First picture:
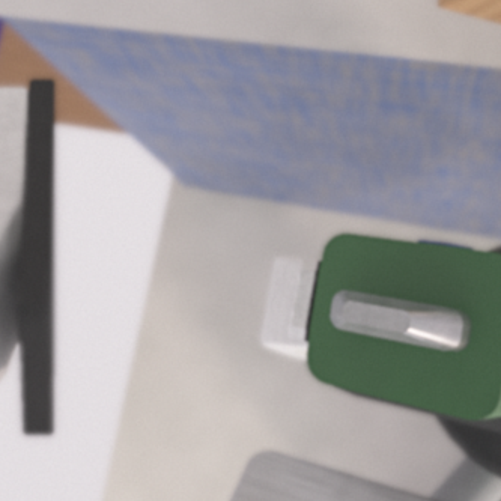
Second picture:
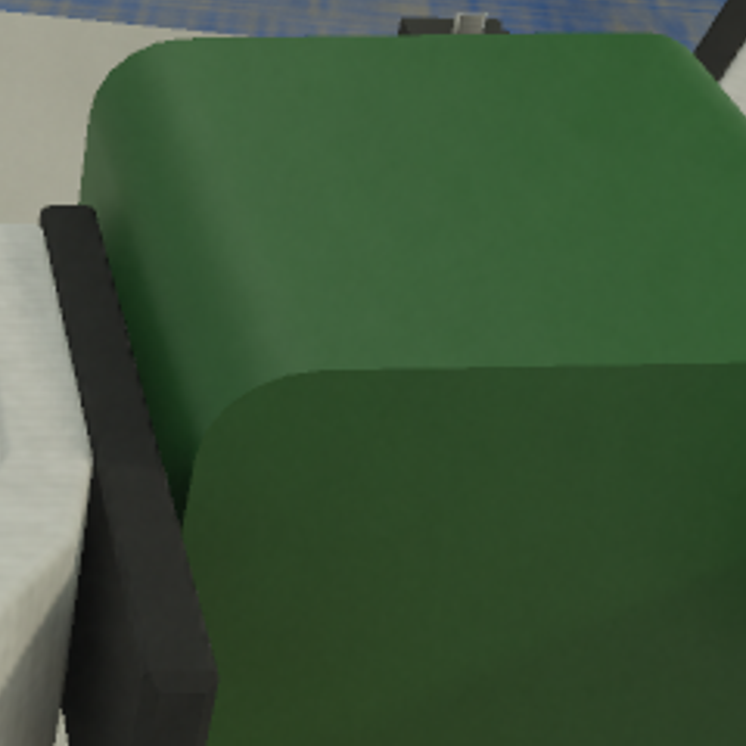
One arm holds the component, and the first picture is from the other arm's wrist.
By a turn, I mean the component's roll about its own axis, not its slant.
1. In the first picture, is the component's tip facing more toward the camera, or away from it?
toward
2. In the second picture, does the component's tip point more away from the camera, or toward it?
away
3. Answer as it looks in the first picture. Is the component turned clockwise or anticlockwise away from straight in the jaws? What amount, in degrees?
0.0°
